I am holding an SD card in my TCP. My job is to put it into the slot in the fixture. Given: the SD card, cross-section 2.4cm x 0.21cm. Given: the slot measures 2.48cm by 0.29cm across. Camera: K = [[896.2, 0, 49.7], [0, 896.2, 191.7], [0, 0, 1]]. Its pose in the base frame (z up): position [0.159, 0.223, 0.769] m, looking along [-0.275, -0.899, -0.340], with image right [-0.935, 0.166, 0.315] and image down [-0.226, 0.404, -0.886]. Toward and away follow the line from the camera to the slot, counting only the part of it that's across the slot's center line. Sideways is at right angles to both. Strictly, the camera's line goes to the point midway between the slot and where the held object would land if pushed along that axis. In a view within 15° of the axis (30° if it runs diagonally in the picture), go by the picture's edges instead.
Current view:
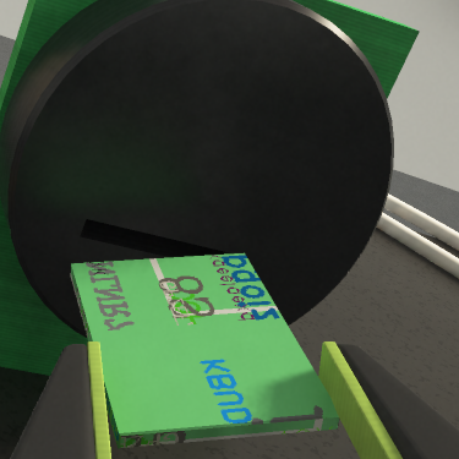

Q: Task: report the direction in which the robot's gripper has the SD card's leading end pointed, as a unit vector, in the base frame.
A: [0.00, -1.00, 0.09]
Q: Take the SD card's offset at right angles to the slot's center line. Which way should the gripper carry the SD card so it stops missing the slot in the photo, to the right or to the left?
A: It should carry it to the right.
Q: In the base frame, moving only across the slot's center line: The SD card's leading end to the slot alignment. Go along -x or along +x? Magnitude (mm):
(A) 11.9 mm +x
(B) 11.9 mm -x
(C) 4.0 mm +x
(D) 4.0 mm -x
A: D
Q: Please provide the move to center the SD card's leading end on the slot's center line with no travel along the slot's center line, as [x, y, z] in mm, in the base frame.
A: [-4.0, 0.0, -1.3]
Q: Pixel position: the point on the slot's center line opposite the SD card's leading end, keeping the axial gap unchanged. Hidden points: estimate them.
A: (180, 278)
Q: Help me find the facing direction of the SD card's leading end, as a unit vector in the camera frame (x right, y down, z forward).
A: [-0.14, -0.48, 0.87]
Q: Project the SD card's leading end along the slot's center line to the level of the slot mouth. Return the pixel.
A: (139, 232)
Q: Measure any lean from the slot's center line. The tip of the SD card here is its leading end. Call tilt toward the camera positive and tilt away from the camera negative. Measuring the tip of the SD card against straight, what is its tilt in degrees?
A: +3.4°
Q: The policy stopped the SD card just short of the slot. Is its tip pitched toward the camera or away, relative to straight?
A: Its tip is pitched toward the camera.
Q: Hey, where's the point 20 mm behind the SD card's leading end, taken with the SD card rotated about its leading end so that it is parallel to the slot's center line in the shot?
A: (205, 346)
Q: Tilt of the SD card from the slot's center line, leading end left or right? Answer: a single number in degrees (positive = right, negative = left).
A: +3.9
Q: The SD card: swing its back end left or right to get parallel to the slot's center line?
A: right
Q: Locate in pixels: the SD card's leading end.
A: (157, 263)
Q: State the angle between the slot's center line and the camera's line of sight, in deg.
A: 32.2
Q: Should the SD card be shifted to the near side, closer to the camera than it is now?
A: No
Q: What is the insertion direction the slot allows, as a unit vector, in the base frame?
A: [0.00, -1.00, 0.00]
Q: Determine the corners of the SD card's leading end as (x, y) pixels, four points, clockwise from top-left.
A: (70, 262), (244, 252), (242, 265), (70, 275)
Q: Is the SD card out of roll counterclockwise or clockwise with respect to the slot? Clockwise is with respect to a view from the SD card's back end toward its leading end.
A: counterclockwise
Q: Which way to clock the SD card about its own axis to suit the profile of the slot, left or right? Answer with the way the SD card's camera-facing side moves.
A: right
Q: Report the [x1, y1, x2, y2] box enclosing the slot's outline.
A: [79, 218, 239, 271]
